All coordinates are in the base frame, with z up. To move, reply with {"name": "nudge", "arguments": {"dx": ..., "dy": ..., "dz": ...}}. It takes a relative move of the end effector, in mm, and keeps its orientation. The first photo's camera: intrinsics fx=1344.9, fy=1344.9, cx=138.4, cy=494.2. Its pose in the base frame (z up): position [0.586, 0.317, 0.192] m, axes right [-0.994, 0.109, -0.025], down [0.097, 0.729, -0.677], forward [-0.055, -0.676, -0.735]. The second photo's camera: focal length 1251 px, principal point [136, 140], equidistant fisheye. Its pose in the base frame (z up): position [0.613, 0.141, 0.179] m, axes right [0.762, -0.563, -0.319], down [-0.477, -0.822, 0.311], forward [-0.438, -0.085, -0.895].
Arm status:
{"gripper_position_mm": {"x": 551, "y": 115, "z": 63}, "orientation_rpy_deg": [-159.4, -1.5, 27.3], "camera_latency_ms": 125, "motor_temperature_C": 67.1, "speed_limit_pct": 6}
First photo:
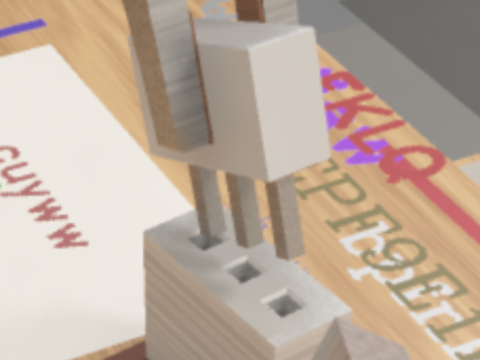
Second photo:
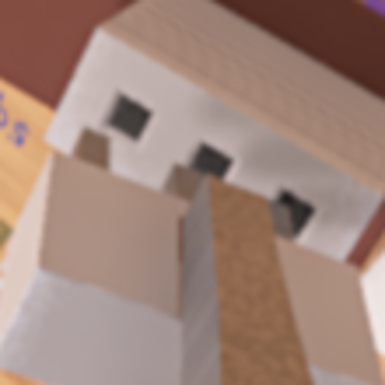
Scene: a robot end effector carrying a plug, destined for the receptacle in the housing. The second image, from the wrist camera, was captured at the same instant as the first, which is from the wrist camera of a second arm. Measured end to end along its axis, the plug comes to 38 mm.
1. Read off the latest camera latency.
125 ms
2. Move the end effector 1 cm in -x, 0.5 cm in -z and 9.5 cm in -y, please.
{"name": "nudge", "arguments": {"dx": -10, "dy": -95, "dz": -5}}
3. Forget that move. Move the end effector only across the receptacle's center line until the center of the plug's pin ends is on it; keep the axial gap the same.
{"name": "nudge", "arguments": {"dx": 1, "dy": -2, "dz": 0}}
